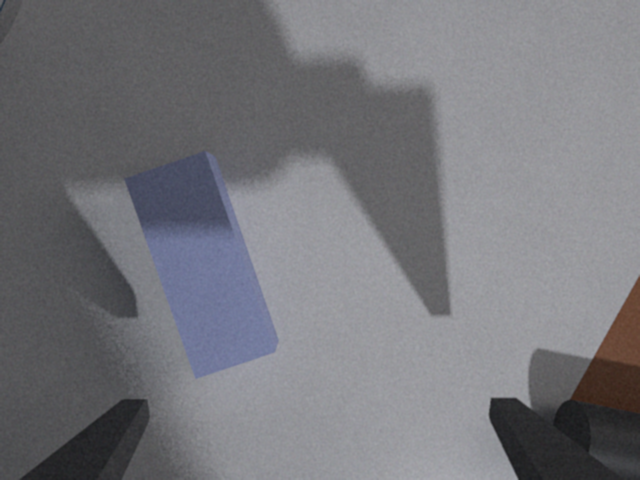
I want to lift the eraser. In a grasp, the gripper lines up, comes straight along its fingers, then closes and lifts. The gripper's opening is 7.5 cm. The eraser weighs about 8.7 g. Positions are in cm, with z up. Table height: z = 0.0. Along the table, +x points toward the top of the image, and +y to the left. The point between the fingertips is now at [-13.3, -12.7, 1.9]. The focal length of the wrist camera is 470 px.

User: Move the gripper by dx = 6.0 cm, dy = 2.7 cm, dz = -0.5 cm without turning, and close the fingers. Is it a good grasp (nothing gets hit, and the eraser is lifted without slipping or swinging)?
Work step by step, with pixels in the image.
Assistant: Open fingertips: [31, 136] and [366, 135]
Their height above the table: 1.4 cm
Way in: clear.
Between the pads: nothing. They close 1.0 cm to the side of it.
Answer: No.

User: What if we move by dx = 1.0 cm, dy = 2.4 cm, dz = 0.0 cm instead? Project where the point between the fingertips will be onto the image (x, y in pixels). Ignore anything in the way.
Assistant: [208, 361]
